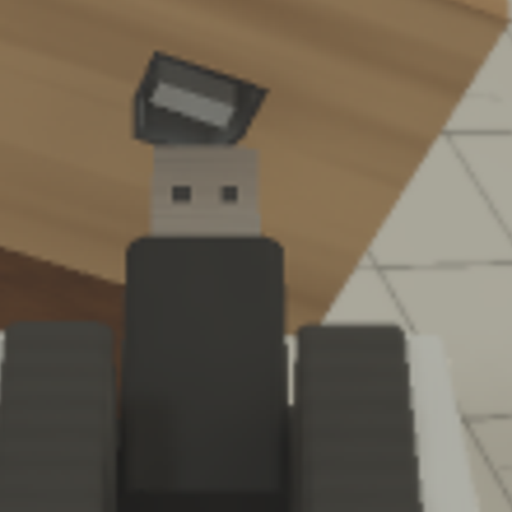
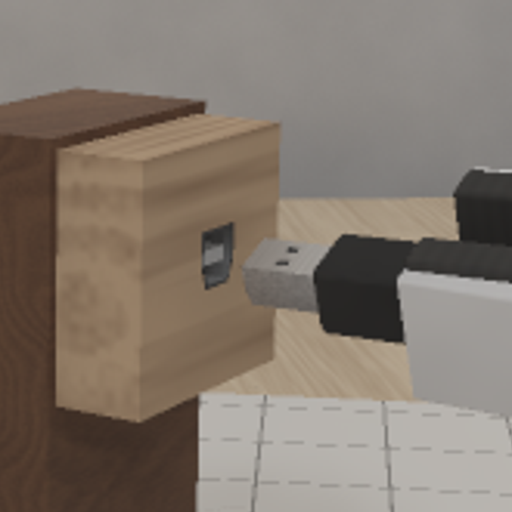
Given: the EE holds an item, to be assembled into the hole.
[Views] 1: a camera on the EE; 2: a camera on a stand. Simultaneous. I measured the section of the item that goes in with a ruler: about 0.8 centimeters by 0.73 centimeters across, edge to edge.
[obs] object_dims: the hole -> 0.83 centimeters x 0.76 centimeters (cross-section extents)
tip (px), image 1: (205, 181)
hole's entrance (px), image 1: (192, 111)
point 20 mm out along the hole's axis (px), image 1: (180, 285)
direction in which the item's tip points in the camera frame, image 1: [0.01, -0.72, 0.70]
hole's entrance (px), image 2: (217, 256)
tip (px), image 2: (255, 273)
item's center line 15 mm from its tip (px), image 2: (351, 285)
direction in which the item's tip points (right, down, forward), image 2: [-0.84, -0.09, 0.53]
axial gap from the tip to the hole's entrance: 5 mm
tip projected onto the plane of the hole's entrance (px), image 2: (224, 268)
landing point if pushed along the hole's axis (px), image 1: (207, 140)
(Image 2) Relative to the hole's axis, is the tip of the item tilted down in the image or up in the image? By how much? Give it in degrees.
1° down
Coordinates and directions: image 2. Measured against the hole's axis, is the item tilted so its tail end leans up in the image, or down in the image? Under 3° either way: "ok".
ok
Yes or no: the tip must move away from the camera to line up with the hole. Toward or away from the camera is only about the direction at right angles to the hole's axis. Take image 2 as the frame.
no
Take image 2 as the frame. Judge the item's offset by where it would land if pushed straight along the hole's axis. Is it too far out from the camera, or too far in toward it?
Too far out from the camera, 3 mm.
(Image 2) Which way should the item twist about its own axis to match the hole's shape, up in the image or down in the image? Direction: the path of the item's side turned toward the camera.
up
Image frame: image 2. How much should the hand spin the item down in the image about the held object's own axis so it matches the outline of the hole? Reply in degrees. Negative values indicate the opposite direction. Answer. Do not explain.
-21
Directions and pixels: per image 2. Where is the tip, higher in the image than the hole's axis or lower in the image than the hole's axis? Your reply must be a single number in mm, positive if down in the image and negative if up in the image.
2
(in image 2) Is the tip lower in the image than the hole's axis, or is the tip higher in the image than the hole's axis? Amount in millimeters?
2 mm lower
